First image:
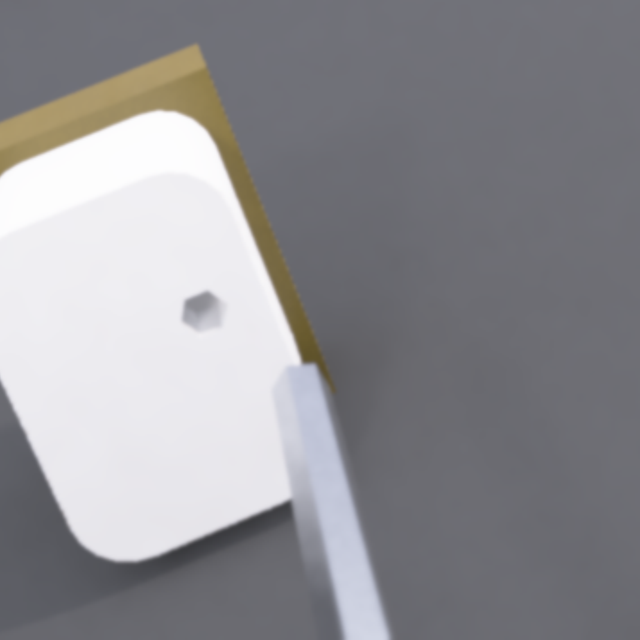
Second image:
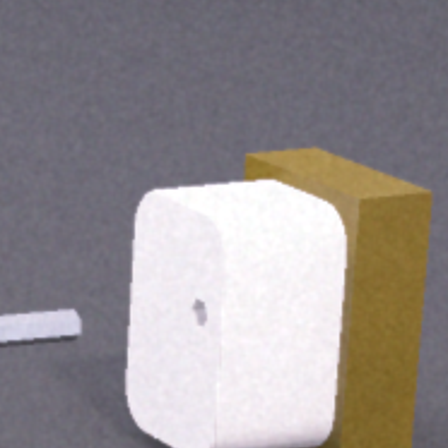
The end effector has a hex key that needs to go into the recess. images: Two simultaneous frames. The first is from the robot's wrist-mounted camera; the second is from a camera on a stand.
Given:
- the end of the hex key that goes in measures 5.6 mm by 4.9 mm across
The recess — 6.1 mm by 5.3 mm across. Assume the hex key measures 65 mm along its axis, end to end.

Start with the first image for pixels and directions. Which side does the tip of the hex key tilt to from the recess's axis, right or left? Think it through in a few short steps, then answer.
Tip at (299, 386)
30 mm back along its center line: (350, 599)
If it were straight, that would be at (367, 592)
The difference has a component of 18.4 px left
At about 13.92 px/mm, that's 18.4 / 13.92 = 1.3 mm
Its tail end leans asin(1.3 / 30) = 2° that way, so its tip points right
Answer: Right
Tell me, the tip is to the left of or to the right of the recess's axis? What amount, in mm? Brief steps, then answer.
Tip at (299, 386), recess at (203, 313)
Gap along the axis ≈ 29.8 mm
Pushed straight in, it lands at (260, 264)
Its miss has a component of 66.5 px right
Scale that way ≈ 8.3 px/mm
Offset = 66.5 / 8.3 = 8.0 mm
Answer: Right, 8.0 mm
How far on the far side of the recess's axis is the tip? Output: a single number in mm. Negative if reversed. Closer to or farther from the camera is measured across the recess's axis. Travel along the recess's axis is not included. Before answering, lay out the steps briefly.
The first image: tip at (299, 386), recess at (203, 313)
The second image: tip at (75, 324), recess at (199, 314)
Let g be the gap along the axis, d the offset away from the first image's camera, and s the offset to the right in the first image
s ≈ 8.0 mm
In the first image it looks 8.5 mm out along the axis: 0.43 g + 0.9 d - 0.06 s = 8.5
In the second image it looks 21.5 mm out along the axis: 0.87 g + 0.21 d - 0.45 s = 21.5
Solving: g = 29.9 mm, d = -4.3 mm
Answer: -4.3
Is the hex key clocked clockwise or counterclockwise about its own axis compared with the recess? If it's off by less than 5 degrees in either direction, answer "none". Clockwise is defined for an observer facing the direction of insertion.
Clockwise
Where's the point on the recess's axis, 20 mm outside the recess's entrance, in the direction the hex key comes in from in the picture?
(219, 396)
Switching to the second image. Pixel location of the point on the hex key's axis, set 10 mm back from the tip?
(23, 329)
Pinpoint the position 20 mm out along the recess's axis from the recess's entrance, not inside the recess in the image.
(101, 324)
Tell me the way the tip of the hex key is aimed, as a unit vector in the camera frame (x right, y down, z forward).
[0.97, -0.10, 0.24]
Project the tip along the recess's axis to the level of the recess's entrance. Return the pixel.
(224, 309)
